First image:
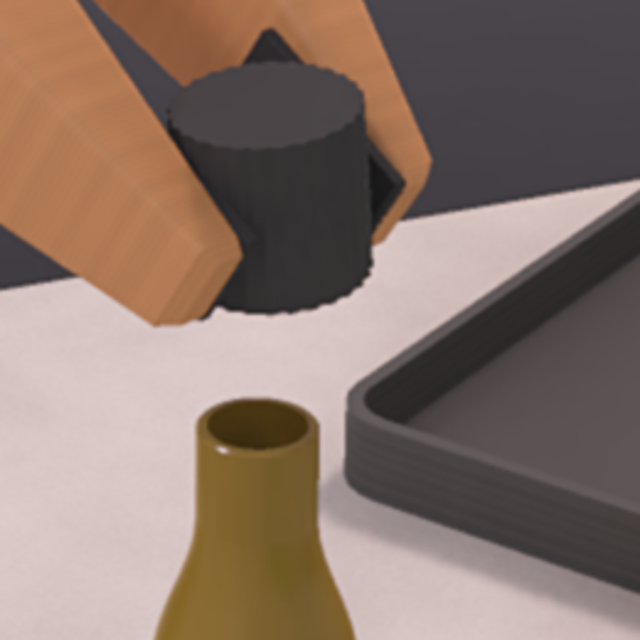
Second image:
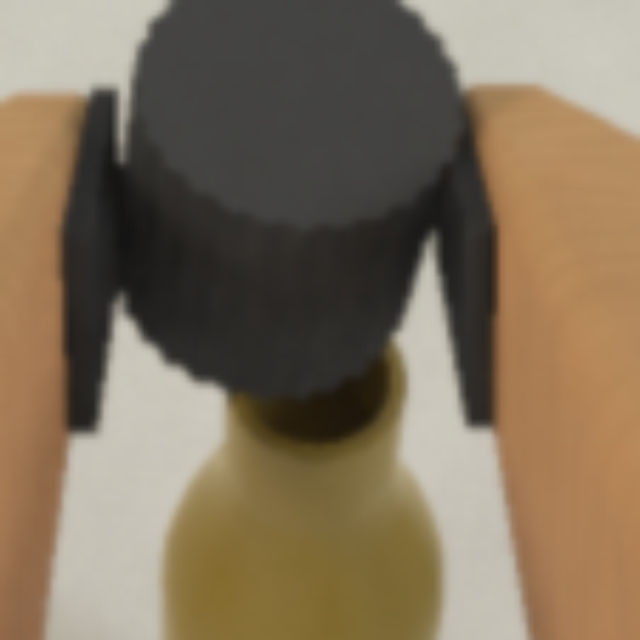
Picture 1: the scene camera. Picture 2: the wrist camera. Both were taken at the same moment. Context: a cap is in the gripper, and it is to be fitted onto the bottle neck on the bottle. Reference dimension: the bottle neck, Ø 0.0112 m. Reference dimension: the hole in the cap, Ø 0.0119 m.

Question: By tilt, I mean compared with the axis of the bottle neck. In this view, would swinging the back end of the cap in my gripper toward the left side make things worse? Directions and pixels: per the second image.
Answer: No

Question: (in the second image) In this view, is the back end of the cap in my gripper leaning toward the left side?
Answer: No

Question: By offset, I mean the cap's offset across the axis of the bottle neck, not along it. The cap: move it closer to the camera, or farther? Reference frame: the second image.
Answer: Farther

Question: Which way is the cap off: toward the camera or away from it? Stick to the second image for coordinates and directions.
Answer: Toward the camera, 1 mm.

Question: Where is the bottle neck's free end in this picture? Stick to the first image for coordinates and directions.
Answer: (257, 425)

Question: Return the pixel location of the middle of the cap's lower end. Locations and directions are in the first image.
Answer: (276, 267)

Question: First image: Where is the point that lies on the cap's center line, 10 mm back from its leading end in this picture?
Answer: (269, 167)

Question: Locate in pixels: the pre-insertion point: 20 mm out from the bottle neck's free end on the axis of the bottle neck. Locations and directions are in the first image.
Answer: (260, 221)

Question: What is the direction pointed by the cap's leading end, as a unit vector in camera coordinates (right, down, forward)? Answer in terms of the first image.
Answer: [0.09, 0.88, 0.47]

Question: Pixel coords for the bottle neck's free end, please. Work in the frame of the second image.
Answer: (315, 375)

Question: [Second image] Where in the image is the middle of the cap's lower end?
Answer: (262, 261)

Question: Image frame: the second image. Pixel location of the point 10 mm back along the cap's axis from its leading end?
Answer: (284, 156)

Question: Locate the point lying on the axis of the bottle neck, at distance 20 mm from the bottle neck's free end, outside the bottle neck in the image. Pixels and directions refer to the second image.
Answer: (328, 181)

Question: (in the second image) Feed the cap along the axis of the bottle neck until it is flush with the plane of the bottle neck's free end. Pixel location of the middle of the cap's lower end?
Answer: (258, 393)

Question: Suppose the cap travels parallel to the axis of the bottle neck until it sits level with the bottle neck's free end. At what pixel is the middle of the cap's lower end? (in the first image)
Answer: (274, 407)

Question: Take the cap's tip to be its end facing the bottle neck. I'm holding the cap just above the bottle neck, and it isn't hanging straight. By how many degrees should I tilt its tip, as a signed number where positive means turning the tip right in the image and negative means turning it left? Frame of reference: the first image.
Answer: -4°
